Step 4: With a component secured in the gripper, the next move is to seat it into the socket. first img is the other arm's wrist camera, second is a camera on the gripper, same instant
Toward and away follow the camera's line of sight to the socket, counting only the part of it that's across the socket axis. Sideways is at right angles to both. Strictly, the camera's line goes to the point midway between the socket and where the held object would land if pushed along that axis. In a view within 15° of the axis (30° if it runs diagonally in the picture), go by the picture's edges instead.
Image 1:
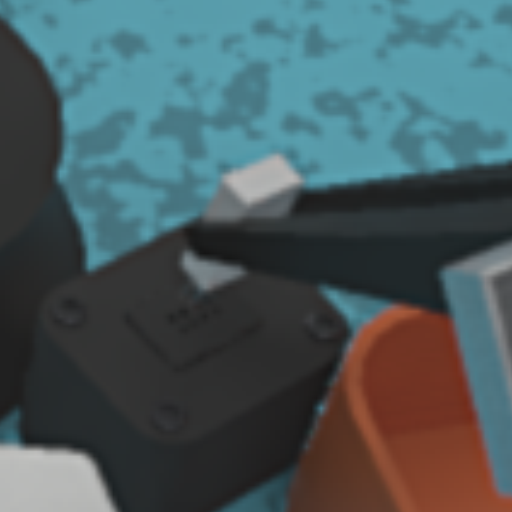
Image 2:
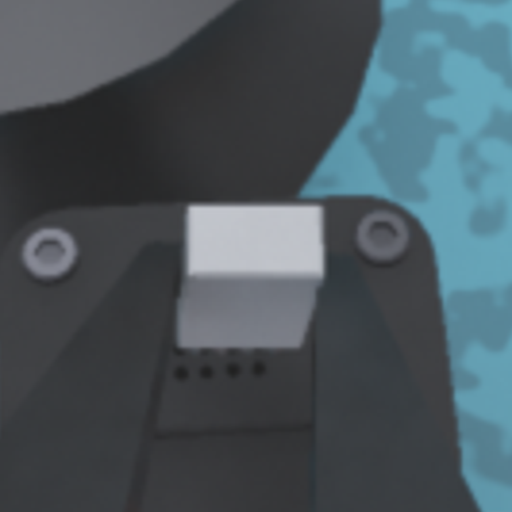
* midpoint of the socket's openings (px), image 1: [195, 314]
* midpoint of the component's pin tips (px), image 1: [205, 291]
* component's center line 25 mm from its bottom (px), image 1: [255, 194]
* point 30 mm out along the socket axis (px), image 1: [234, 190]
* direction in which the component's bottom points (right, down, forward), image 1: [-0.12, 0.59, 0.80]
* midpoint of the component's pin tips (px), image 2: [234, 336]
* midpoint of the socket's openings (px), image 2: [219, 358]
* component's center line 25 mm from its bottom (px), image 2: [252, 254]
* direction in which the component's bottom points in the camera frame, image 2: [-0.07, 0.50, 0.87]
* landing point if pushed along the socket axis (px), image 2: [234, 353]
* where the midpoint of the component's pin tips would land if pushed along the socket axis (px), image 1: [200, 309]

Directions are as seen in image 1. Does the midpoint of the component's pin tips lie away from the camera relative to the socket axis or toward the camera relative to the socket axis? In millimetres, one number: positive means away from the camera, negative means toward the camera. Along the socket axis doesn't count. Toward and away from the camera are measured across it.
1

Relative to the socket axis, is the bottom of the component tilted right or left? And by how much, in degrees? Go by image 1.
left, 6°

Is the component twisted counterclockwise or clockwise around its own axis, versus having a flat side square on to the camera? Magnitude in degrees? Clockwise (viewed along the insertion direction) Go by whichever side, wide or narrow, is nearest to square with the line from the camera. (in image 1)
Unclear from this view: probably between 51° clockwise and 22° clockwise. A closer look or another angle would help.

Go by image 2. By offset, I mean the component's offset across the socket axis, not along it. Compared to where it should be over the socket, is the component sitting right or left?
right

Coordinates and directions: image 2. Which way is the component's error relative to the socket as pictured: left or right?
Right
